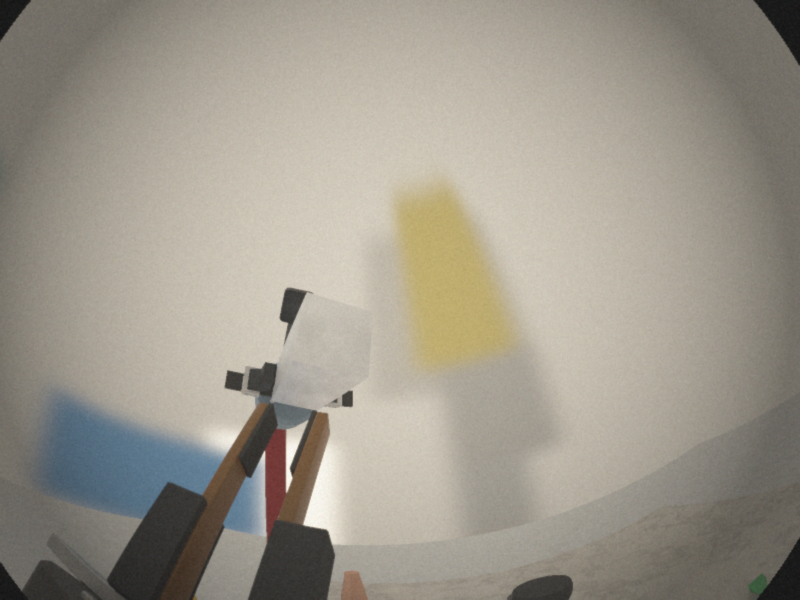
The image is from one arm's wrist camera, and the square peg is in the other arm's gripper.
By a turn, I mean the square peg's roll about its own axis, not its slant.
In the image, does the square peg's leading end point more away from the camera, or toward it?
Toward
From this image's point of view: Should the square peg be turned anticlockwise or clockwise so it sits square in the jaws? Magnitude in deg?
4.0° anticlockwise
